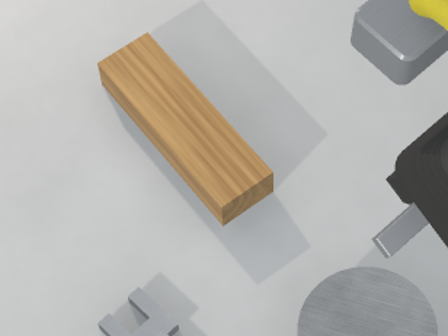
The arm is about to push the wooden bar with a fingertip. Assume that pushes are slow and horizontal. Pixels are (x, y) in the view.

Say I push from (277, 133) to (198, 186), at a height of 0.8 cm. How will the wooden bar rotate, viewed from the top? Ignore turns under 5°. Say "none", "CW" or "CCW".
CW
